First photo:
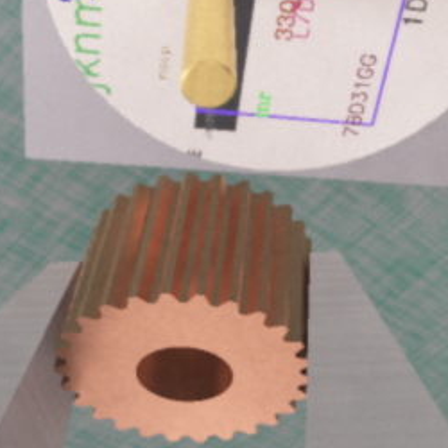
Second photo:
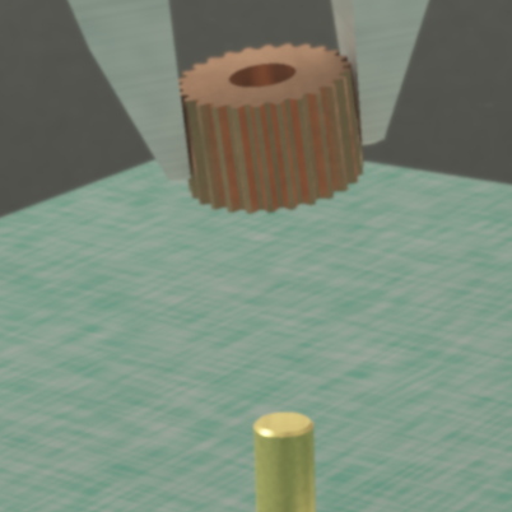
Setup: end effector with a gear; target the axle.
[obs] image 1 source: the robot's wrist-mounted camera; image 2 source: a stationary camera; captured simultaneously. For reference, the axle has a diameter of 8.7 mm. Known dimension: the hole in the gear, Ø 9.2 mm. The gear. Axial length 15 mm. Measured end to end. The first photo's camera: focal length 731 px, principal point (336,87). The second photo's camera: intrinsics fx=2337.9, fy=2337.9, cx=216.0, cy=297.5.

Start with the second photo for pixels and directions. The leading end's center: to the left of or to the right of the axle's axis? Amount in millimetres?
0.0 mm
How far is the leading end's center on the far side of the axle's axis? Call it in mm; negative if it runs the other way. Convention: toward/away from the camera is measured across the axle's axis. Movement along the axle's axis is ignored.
-0.1
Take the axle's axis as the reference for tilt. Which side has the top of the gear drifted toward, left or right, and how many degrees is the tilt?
Left, 5.6°
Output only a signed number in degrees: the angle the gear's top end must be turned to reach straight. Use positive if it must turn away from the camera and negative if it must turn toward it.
6.1
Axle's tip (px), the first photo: (208,86)
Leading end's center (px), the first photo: (204,252)
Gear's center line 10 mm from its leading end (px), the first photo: (192,329)
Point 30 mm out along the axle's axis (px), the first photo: (205,214)
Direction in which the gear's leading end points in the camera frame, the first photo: [-0.02, -0.59, 0.81]
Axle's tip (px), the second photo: (283,422)
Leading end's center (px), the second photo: (276,178)
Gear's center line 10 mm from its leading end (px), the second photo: (267,110)
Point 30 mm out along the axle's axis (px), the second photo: (277,221)
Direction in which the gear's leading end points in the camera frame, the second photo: [0.14, 0.90, 0.42]
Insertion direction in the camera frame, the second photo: [0.04, 0.95, 0.32]
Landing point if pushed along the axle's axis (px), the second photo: (283,422)
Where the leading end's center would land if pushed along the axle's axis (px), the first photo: (208,86)
